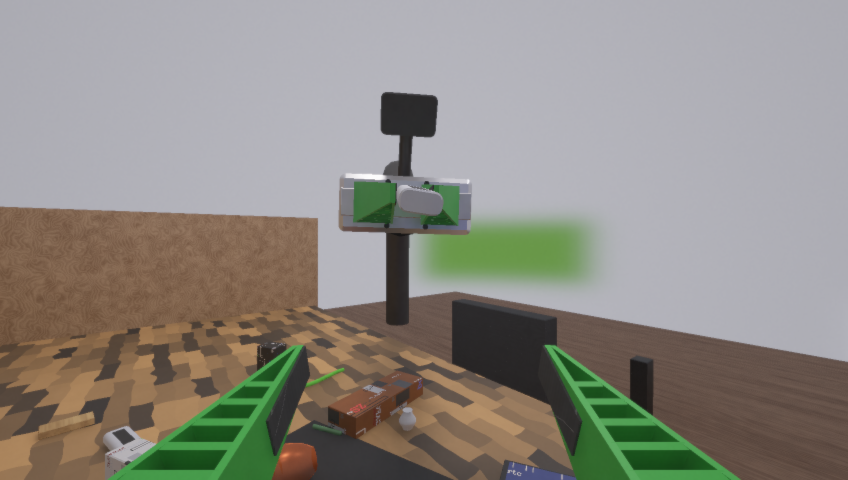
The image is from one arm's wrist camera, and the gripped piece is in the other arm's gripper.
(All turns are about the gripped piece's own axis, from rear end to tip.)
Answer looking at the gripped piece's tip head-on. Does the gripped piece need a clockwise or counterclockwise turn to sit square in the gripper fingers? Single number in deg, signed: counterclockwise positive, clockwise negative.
+7

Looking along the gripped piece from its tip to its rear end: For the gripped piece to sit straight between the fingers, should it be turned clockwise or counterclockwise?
Counterclockwise

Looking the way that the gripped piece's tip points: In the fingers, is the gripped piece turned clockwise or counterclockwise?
Counterclockwise

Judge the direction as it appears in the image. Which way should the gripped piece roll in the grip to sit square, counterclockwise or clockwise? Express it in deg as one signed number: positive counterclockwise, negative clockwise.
+7
